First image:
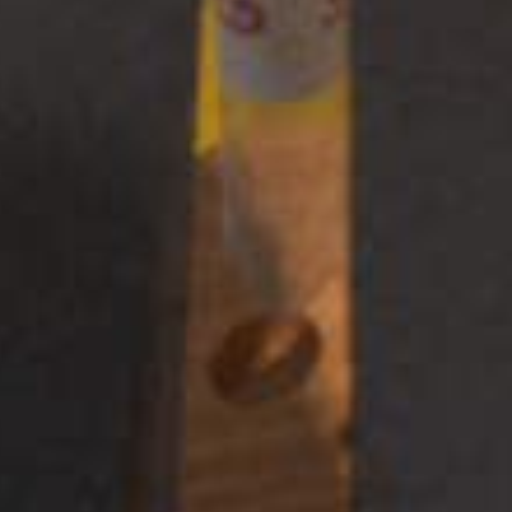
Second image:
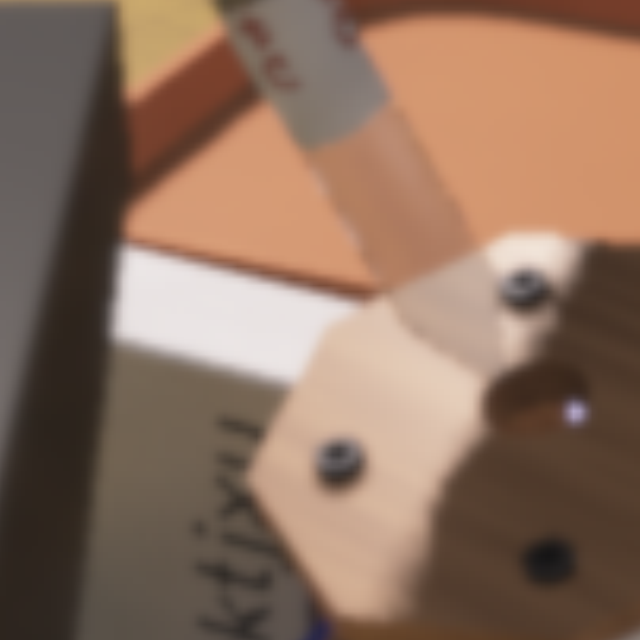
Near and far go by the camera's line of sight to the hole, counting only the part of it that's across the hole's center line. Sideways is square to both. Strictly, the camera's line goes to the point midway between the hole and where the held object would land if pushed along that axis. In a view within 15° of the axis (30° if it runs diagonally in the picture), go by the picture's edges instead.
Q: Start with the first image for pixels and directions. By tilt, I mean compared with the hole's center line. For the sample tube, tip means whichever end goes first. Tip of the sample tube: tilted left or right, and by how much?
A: Left by 18°
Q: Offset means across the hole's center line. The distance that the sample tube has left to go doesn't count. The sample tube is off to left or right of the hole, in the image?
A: Right
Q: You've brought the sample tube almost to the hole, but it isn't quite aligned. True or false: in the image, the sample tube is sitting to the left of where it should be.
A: False
